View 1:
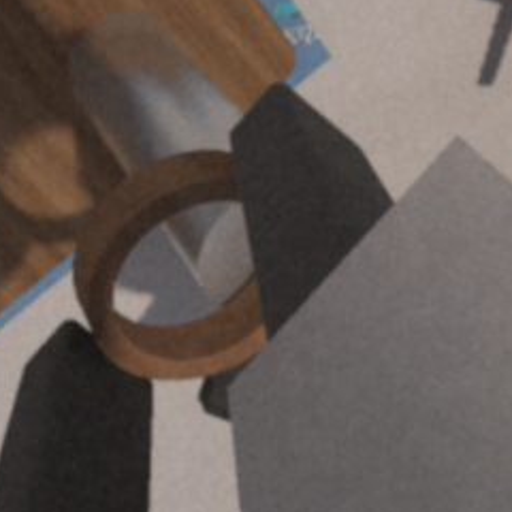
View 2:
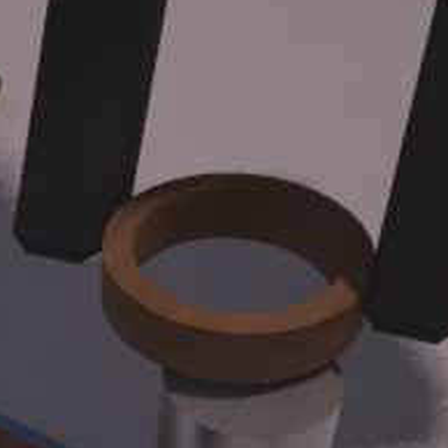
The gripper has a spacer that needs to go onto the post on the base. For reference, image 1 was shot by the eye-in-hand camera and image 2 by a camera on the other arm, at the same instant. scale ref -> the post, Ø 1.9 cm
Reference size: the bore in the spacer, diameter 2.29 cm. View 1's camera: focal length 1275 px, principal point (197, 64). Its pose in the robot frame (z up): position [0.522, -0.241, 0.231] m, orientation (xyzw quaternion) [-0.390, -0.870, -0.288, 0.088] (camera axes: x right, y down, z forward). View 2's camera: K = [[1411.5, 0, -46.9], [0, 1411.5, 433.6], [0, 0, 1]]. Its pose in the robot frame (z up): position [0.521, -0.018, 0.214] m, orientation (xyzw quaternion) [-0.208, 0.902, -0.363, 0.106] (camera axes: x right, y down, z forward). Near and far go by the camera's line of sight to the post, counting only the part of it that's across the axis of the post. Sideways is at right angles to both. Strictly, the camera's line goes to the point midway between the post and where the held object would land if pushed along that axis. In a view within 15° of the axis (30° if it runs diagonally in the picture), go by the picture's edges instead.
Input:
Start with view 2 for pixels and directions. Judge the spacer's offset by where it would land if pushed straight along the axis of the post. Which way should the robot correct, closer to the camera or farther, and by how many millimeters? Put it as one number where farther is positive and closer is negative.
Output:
-11.6 mm
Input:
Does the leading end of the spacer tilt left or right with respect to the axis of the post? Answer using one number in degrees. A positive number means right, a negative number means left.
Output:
1
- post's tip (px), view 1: (265, 250)
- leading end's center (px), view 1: (185, 250)
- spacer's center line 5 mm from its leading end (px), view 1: (198, 273)
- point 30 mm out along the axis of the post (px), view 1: (380, 401)
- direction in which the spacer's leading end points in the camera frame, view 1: [-0.35, -0.43, 0.83]
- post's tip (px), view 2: (252, 375)
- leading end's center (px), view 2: (231, 298)
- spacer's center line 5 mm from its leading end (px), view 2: (235, 262)
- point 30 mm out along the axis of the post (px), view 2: (288, 136)
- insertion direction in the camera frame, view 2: [0.04, 0.70, 0.71]
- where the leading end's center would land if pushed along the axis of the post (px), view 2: (230, 302)
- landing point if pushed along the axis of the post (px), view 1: (183, 247)
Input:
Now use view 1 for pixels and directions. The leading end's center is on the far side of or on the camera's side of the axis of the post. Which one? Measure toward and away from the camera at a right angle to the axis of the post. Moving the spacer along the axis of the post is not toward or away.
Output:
camera's side
